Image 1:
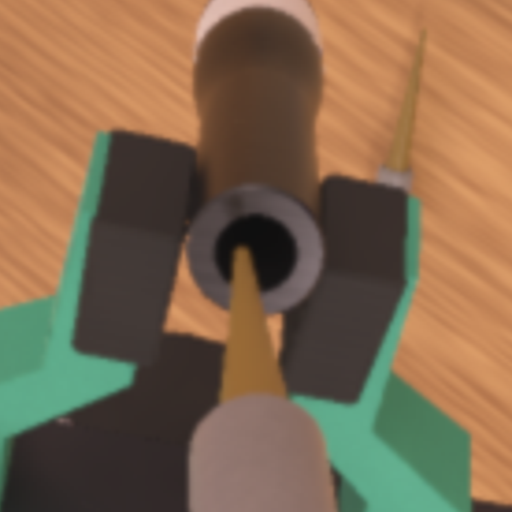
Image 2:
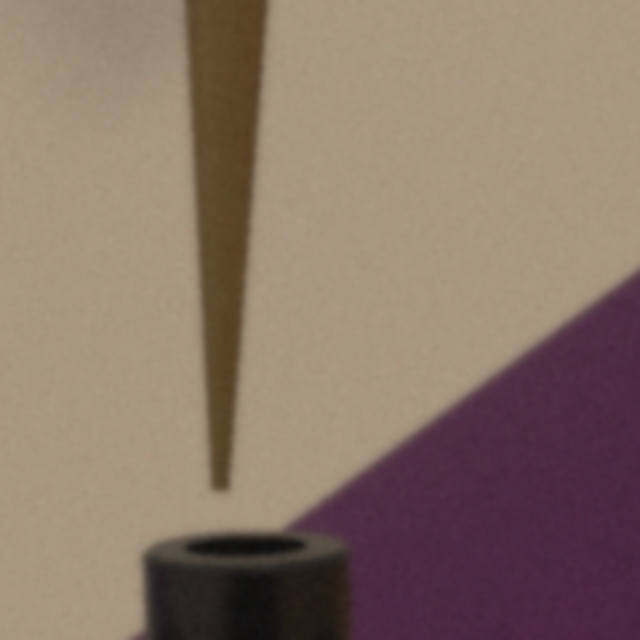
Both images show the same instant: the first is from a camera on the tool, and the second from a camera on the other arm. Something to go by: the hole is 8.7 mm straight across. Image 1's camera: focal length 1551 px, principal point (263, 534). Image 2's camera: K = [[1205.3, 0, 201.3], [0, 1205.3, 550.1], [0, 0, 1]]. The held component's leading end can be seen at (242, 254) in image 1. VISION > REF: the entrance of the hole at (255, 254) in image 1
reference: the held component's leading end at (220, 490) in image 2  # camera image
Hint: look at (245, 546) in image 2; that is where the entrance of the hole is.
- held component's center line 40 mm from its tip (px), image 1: (258, 451)
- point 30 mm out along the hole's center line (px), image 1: (253, 391)
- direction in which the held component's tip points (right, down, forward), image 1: [-0.04, -0.53, 0.85]
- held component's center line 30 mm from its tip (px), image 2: (225, 31)
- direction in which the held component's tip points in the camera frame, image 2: [-0.01, 0.99, 0.16]
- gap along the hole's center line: 3.7 mm
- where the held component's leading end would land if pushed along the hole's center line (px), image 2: (221, 543)
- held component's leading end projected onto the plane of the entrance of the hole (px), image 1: (242, 240)
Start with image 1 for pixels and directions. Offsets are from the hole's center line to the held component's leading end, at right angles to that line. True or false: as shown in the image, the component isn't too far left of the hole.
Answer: False
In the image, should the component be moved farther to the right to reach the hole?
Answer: Yes
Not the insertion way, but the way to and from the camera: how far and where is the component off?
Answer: 1.5 mm too close to the camera
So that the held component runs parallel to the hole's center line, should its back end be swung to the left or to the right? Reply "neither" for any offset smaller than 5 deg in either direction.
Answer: neither
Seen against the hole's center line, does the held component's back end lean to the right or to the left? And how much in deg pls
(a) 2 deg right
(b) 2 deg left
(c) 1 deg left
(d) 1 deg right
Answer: a
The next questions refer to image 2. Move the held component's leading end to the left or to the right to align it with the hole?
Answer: right
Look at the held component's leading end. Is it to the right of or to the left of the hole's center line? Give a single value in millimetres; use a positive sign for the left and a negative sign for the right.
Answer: 1.6
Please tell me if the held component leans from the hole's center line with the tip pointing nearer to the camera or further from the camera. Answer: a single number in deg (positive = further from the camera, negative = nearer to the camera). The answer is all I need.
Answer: -1
